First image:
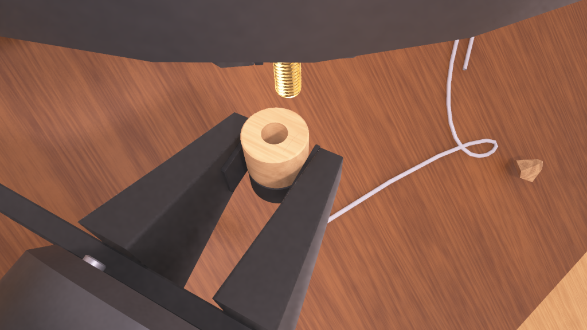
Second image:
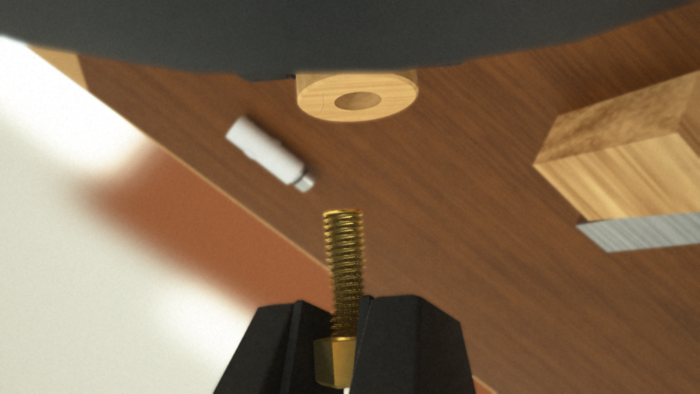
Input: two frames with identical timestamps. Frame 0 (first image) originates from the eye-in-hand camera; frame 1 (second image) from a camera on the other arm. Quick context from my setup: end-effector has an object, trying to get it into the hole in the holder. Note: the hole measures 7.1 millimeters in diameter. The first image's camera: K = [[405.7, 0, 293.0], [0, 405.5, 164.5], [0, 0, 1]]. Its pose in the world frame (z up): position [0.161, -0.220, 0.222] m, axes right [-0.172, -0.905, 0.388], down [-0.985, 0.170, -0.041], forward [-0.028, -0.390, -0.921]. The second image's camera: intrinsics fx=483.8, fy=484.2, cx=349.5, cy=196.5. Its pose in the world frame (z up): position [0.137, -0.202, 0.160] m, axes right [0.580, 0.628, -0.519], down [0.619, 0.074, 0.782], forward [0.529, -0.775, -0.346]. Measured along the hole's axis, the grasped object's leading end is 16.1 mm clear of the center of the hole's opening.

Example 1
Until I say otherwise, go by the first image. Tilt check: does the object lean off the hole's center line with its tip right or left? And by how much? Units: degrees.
0.0 degrees
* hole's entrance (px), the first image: (274, 133)
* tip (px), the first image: (288, 89)
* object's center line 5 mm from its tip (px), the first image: (287, 73)
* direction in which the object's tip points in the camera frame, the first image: [0.03, 0.53, 0.85]
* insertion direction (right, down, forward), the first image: [0.03, 0.53, 0.85]
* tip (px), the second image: (342, 212)
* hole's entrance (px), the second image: (357, 101)
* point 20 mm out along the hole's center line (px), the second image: (368, 234)
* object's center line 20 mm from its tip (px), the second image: (352, 353)
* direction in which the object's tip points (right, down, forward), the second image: [-0.07, -0.98, 0.19]
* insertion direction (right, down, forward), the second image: [-0.07, -0.98, 0.19]
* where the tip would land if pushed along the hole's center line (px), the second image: (335, 109)
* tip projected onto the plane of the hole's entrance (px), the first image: (290, 131)
